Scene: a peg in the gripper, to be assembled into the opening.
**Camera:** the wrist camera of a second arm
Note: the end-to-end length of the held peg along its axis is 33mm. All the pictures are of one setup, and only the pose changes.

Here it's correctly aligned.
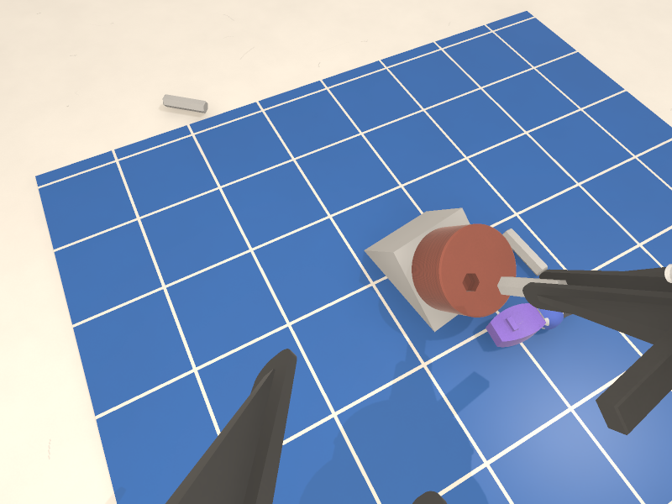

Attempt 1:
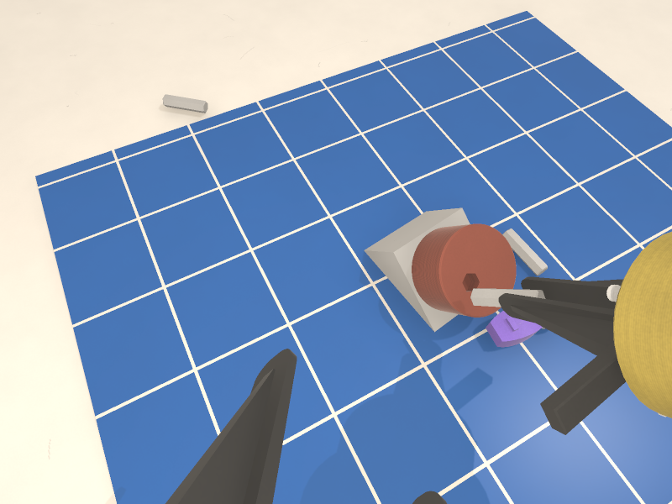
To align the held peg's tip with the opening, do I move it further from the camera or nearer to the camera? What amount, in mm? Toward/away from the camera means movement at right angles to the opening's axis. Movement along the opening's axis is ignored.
further, 5.1 mm

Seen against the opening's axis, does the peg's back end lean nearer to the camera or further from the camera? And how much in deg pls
further, 18°

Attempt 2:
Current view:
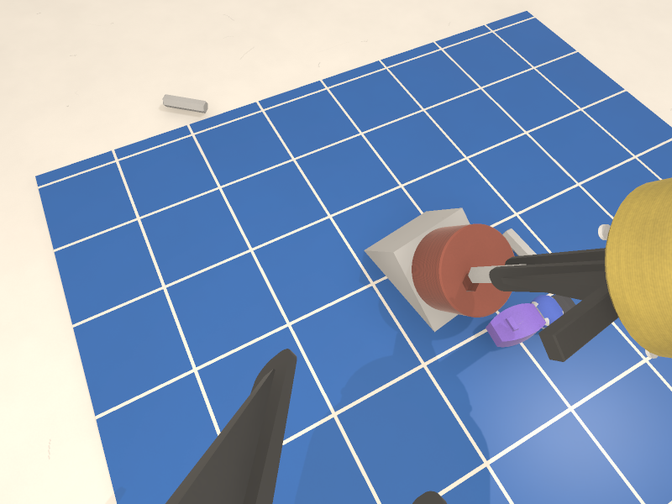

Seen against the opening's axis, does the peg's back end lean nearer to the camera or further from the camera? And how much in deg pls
further, 1°

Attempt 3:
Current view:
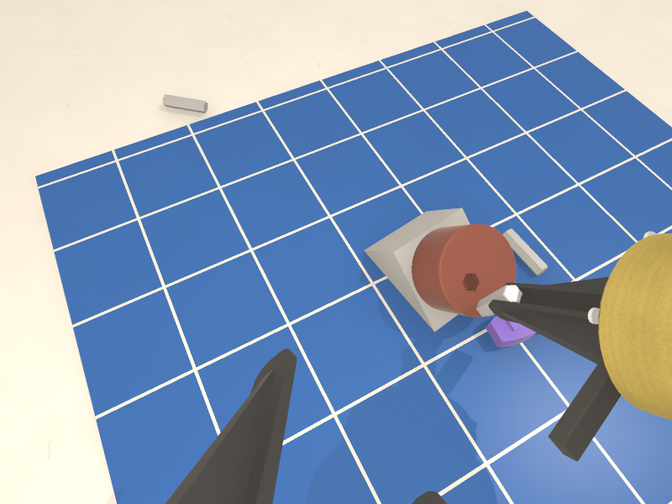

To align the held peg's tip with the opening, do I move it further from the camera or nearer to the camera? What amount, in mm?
nearer, 5.9 mm

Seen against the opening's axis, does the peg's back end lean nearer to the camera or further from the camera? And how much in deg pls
nearer, 19°

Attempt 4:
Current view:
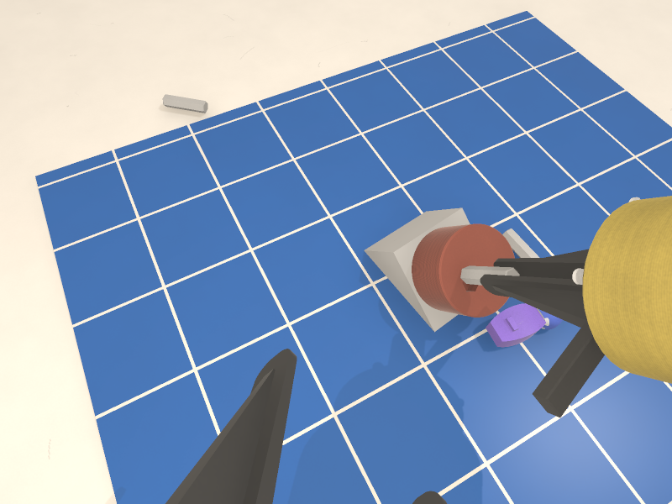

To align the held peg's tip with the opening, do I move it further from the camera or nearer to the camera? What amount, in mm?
further, 2.9 mm

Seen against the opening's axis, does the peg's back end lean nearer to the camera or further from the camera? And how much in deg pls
0°

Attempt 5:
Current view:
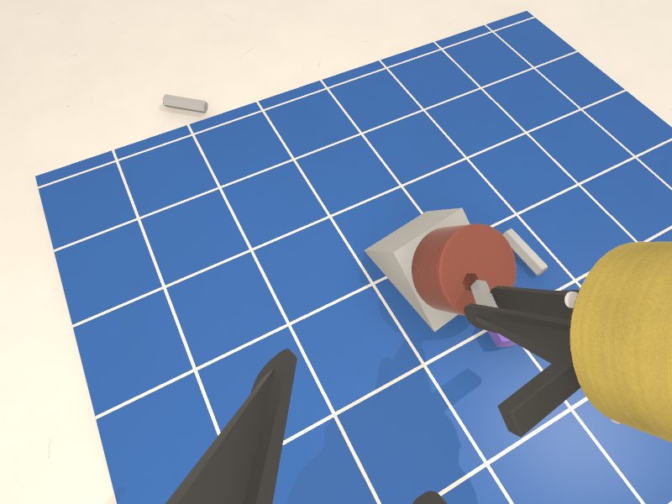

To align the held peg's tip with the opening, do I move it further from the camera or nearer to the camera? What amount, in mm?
nearer, 1.7 mm

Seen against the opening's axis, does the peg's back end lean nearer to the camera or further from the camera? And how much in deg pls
nearer, 28°

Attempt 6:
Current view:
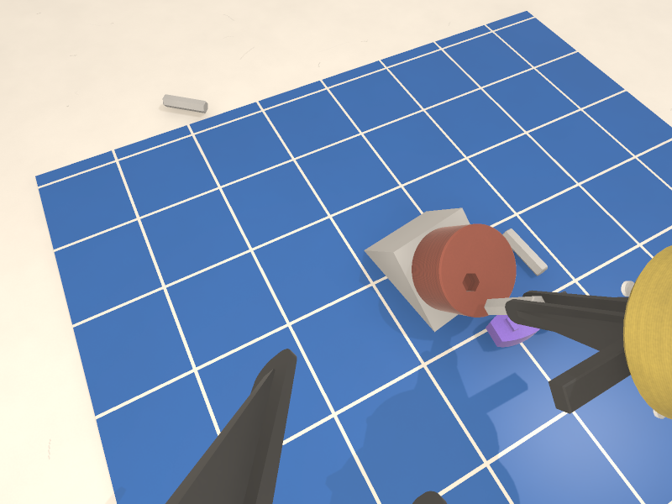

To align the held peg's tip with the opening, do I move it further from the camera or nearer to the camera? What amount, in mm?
nearer, 10.0 mm

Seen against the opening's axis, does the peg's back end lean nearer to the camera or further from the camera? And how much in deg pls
nearer, 2°

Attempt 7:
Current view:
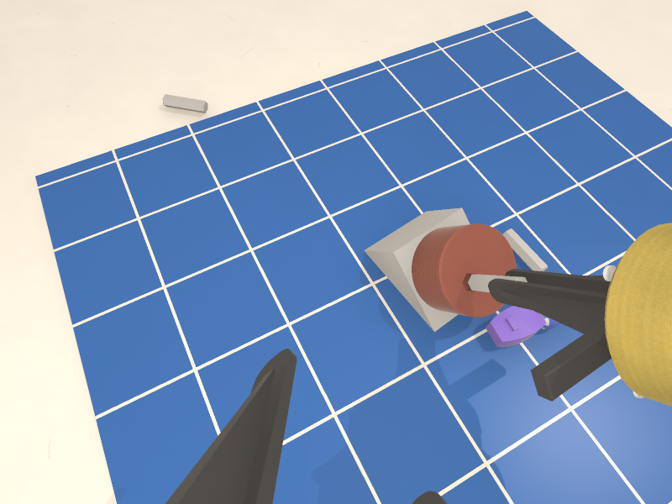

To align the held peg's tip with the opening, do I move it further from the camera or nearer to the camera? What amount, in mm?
0.0 mm

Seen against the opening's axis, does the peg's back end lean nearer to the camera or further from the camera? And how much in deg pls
0°
